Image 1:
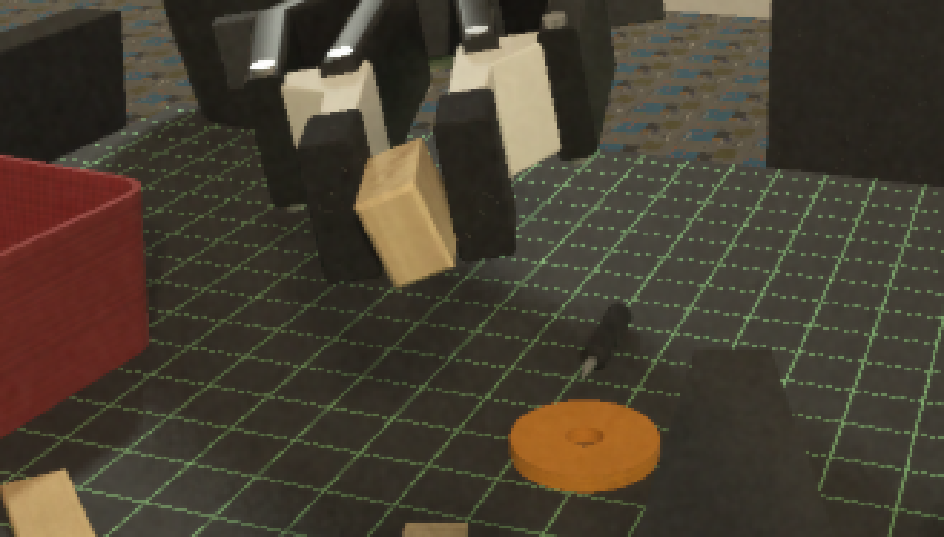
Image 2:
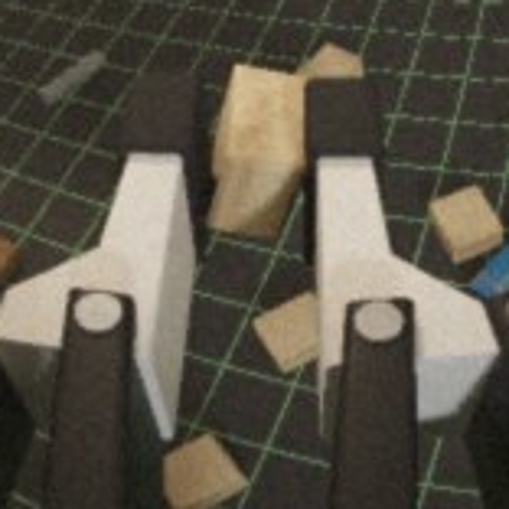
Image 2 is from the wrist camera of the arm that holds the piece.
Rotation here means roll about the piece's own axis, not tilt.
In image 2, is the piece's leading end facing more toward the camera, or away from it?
Away
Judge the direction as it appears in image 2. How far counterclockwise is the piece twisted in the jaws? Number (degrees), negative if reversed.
-13
